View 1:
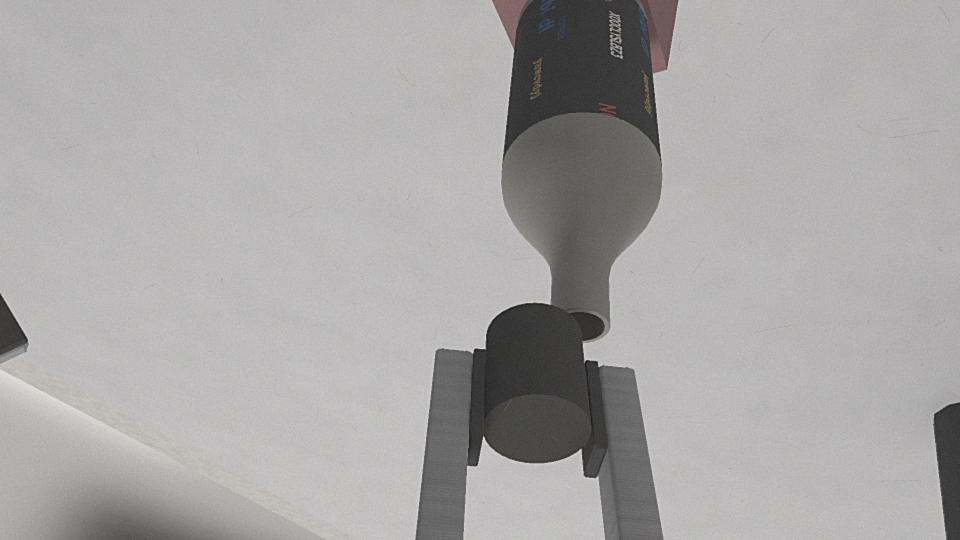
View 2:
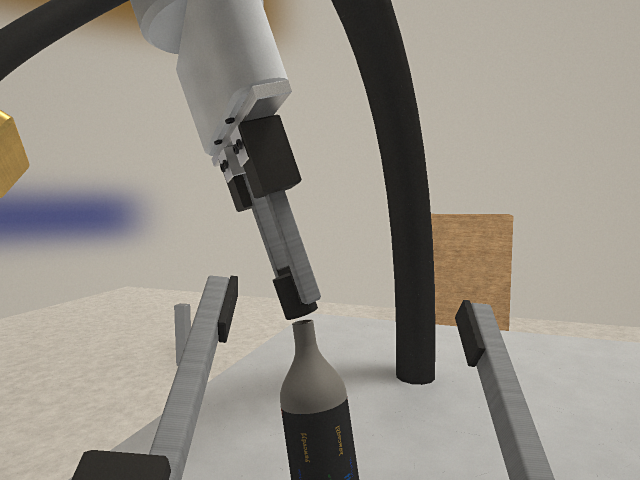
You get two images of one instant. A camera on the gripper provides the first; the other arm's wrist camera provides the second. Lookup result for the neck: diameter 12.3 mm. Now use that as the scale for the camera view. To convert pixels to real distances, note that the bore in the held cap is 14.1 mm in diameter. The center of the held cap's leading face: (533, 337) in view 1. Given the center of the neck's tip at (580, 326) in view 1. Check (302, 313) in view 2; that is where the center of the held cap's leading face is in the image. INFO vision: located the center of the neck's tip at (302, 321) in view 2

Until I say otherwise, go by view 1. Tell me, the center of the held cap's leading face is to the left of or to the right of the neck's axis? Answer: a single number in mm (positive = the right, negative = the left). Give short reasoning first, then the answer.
Leading end at (533, 337), neck at (580, 326)
Gap along the axis ≈ 6.4 mm
Pushed straight on, it lands at (535, 311)
Its miss has a component of 45.4 px to the left
Scale that way ≈ 4.96 px/mm
Offset = 45.4 / 4.96 = 9.2 mm
=> -9.2

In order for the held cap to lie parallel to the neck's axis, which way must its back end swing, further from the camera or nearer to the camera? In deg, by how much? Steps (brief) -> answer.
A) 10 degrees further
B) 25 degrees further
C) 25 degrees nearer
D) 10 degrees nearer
If it were straight, the held cap would be seen about 55° from end-on
It's seen about 45° from end-on
Its back end leans 55 - 45 = 10° nearer to the camera, so its leading end points further from the camera
=> A

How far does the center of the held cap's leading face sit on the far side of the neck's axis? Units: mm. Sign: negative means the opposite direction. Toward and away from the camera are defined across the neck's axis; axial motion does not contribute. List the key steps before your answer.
View 1: leading end at (533, 337), neck at (580, 326)
View 2: leading end at (302, 313), neck at (302, 321)
Let g be the gap along the axis, d the offset away from view 1's camera, and s the offset to the right in view 1
s ≈ -9.2 mm
In view 1 it looks 2.1 mm out along the axis: 0.81 g + 0.59 d + 0.02 s = 2.1
In view 2 it looks 0.3 mm across the axis (right is positive): 0.87 d - 0.49 s = 0.3
Solving: g = 6.3 mm, d = -4.8 mm
=> -4.8

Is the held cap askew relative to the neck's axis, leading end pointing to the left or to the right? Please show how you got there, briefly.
Leading end at (533, 337)
20 mm back along its center line: (536, 417)
If it were straight, that would be at (528, 429)
The difference has a component of 7.6 px to the right
At about 5.68 px/mm, that's 7.6 / 5.68 = 1.3 mm
Its back end leans asin(1.3 / 20) = 4° that way, so its leading end points to the left
=> Left
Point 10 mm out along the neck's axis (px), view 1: (579, 368)
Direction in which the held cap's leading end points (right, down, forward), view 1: [0.03, -0.63, 0.77]
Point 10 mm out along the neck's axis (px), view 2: (300, 304)
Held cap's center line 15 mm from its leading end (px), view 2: (293, 287)
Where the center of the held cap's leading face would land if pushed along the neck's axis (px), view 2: (303, 324)

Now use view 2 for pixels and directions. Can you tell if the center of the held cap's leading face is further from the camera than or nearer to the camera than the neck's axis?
Nearer

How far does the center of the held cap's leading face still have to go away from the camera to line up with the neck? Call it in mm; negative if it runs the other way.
10.3

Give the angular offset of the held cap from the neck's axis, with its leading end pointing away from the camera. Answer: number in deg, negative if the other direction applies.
2

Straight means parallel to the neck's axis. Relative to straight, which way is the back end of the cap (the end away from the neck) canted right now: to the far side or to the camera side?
Camera side
